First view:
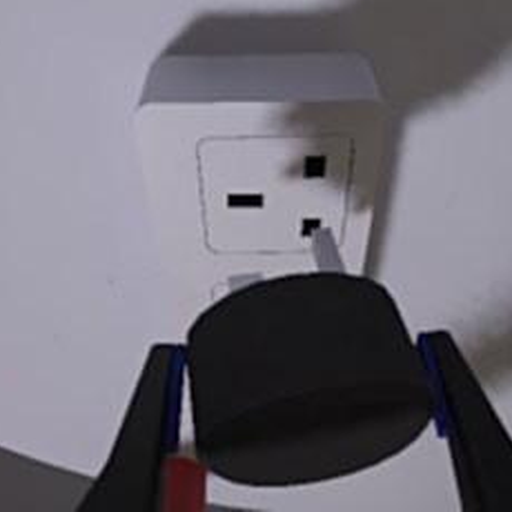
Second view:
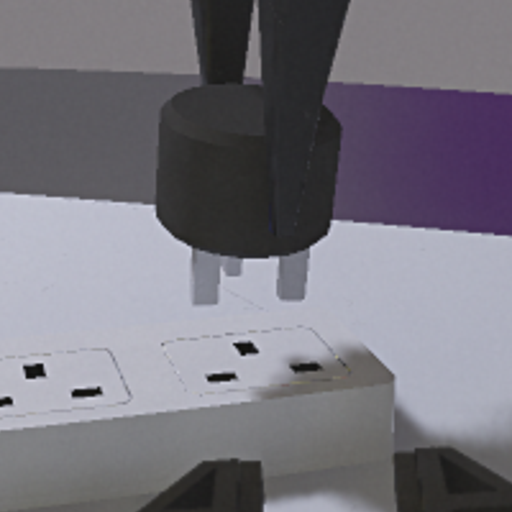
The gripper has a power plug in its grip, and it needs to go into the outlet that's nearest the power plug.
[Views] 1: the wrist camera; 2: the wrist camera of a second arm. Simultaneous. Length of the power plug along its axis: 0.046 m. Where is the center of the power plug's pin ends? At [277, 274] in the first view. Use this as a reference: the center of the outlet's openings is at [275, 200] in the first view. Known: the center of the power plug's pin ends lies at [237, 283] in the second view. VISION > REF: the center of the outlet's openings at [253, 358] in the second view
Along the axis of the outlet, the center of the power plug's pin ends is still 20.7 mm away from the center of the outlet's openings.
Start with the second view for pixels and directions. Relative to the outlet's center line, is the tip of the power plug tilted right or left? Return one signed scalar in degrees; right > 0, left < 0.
-4
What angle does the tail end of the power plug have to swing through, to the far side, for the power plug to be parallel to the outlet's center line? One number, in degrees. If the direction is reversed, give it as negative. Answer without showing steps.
7
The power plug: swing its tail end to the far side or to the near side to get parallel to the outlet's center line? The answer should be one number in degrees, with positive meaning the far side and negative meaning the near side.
7
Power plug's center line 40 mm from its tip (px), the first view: [315, 424]
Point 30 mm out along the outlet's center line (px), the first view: [280, 295]
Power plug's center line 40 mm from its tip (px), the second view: [249, 132]
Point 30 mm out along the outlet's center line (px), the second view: [253, 246]
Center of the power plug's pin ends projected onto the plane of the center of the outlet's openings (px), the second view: [238, 359]
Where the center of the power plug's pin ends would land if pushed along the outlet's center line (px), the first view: [274, 211]
